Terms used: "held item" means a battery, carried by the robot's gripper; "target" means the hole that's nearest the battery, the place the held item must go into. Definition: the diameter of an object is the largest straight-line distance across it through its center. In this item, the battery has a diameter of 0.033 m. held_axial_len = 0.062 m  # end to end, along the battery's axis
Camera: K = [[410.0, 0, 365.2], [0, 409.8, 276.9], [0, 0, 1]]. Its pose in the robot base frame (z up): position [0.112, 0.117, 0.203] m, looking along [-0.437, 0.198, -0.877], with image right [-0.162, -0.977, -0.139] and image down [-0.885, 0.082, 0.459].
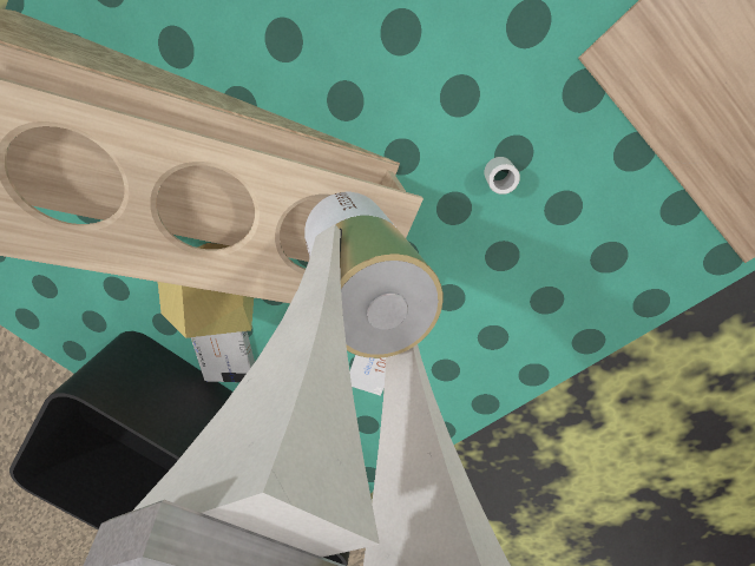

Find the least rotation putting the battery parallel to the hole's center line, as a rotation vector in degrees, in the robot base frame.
[-4, -6, -2]
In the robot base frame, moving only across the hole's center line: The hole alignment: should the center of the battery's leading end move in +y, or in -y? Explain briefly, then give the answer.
Move right ≈ -9.6 mm, along [0.04, -0.96, -0.29]
Move away from the camera ≈ 1.4 mm, along [-0.99, 0.01, -0.17]
y: -9.6 × -0.96 + 1.4 × 0.01 = 9.2 mm
Answer: +y
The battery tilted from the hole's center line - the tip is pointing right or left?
left
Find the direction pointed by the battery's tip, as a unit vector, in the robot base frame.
[0.05, 0.36, -0.93]
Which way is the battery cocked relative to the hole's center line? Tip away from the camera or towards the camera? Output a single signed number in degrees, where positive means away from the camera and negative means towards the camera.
6
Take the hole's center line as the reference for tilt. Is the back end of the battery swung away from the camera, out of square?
No
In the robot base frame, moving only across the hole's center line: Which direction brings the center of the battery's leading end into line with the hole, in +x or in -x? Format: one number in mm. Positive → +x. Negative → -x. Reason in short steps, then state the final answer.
Move right ≈ -9.6 mm, along [0.04, -0.96, -0.29]
Move away from the camera ≈ 1.4 mm, along [-0.99, 0.01, -0.17]
x: -9.6 × 0.04 + 1.4 × -0.99 = -1.8 mm
Answer: -1.8
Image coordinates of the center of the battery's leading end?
x=345, y=231
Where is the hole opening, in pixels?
x=322, y=238
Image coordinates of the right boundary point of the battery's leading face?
x=384, y=221
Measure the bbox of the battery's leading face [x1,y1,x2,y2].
[304, 191, 385, 268]
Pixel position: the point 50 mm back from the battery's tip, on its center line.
x=376, y=291
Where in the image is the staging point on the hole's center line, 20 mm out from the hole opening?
x=327, y=264
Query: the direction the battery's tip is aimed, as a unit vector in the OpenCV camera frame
[-0.23, -0.45, 0.87]
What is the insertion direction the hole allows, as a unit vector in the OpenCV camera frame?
[-0.18, -0.55, 0.81]
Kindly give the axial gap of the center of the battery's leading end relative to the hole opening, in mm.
2.0 mm
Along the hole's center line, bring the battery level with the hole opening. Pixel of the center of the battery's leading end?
x=345, y=229
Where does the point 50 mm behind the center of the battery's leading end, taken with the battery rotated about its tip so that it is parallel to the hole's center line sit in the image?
x=369, y=308
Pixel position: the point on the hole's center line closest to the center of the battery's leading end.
x=323, y=240
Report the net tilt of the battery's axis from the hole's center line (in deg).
7°
